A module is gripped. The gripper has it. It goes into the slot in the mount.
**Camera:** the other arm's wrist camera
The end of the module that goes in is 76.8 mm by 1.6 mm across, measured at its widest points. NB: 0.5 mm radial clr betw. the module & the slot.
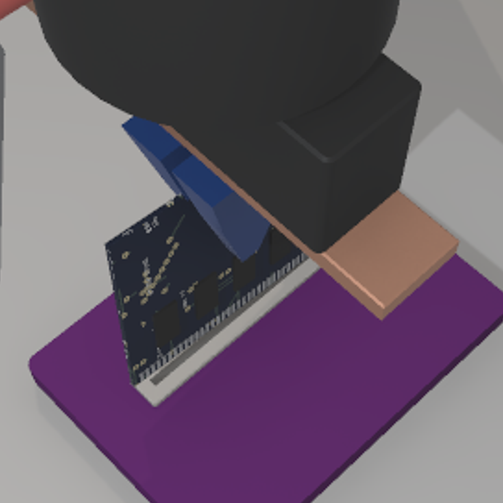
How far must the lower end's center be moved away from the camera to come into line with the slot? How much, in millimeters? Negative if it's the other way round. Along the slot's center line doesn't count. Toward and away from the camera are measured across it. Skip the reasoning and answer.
+5.5

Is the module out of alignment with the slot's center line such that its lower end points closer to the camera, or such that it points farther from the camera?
Closer

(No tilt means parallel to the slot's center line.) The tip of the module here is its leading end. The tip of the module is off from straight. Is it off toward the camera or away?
toward

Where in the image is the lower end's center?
(236, 308)

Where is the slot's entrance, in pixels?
(252, 300)

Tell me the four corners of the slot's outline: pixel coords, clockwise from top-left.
(151, 378), (339, 222), (345, 227), (157, 384)

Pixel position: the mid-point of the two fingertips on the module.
(229, 237)

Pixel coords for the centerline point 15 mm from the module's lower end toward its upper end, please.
(234, 274)

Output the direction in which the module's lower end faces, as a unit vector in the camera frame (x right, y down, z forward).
[0.00, 0.59, 0.81]

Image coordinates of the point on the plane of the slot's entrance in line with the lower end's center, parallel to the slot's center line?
(236, 316)
